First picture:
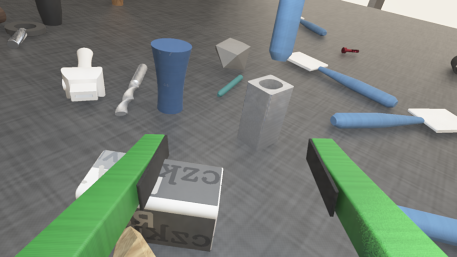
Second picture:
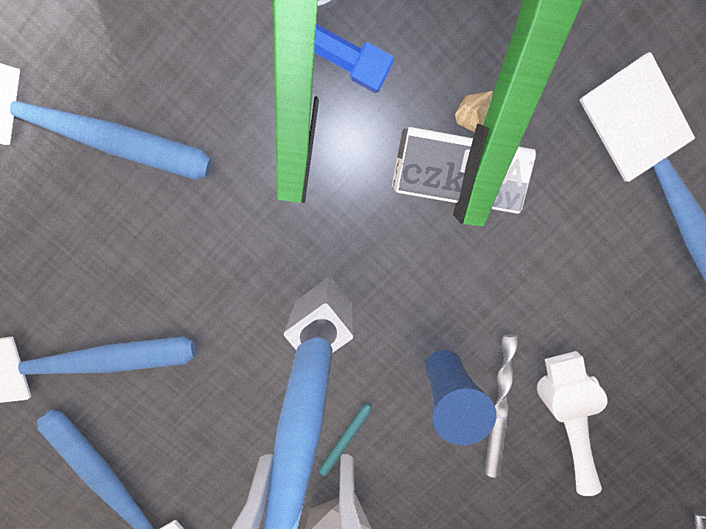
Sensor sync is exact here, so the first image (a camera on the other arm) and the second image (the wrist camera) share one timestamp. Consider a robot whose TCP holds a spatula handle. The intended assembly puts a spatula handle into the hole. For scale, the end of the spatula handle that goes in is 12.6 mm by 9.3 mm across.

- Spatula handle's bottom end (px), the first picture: [278, 60]
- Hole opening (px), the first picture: [271, 84]
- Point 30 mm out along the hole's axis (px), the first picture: [285, 28]
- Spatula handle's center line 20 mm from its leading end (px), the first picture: [288, 18]
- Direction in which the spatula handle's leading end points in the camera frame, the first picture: [-0.16, 0.92, 0.35]
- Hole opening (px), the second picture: [318, 335]
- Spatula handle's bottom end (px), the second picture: [315, 344]
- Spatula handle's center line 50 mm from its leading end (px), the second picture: [293, 461]
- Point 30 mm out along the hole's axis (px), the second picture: [312, 371]
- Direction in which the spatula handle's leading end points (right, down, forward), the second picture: [0.05, -0.46, 0.89]
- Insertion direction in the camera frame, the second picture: [0.00, -0.25, 0.97]
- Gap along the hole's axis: 0.0146 m
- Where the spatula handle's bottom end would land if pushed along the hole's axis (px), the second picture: [318, 328]
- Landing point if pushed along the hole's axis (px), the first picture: [272, 86]
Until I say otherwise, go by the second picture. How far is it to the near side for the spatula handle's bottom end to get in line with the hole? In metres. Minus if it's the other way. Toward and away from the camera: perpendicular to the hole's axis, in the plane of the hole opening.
-0.0026
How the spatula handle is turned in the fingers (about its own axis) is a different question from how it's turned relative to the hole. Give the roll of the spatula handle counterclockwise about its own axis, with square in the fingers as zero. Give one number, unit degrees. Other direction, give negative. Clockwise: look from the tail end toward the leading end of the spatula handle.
+24
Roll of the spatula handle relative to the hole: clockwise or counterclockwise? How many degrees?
Clockwise, 14 degrees
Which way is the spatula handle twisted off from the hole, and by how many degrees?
Clockwise, 14°
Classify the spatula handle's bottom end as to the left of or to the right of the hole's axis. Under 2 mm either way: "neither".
neither
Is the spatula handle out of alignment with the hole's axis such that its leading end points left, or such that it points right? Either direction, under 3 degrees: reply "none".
none
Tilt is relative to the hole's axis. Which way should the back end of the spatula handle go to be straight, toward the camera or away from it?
Toward the camera, by 13°.
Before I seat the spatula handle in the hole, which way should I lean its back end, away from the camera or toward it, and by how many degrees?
Toward the camera, by 13 degrees.
